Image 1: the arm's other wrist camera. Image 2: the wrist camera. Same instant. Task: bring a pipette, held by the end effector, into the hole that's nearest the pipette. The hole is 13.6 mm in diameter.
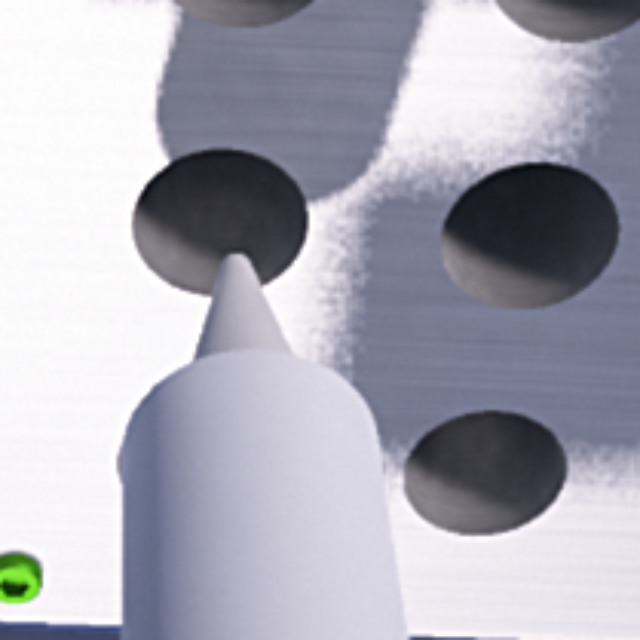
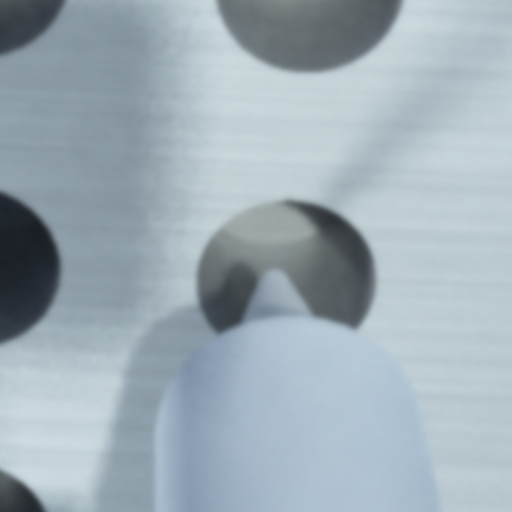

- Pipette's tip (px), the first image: (235, 265)
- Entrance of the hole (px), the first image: (219, 224)
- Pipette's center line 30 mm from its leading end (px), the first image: (255, 535)
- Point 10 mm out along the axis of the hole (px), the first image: (224, 301)
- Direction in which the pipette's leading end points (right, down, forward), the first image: [0.00, -0.56, 0.83]
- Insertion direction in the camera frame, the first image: [0.00, -0.56, 0.83]
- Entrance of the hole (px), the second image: (286, 282)
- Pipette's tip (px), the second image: (273, 282)
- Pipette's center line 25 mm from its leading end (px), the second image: (291, 460)
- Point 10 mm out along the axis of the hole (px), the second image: (293, 345)
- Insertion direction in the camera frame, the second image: [0.00, -0.40, 0.92]
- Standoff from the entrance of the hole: 0.0032 m
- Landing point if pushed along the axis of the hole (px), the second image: (271, 263)
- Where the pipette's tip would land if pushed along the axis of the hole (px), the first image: (234, 241)
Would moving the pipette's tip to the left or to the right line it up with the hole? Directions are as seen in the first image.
Left
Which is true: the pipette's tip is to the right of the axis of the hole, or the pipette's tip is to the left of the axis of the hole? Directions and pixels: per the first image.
Right
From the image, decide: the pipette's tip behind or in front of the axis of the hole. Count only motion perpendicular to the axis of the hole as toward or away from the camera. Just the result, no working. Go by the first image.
Behind
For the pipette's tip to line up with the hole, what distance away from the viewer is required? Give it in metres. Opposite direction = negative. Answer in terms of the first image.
-0.0016
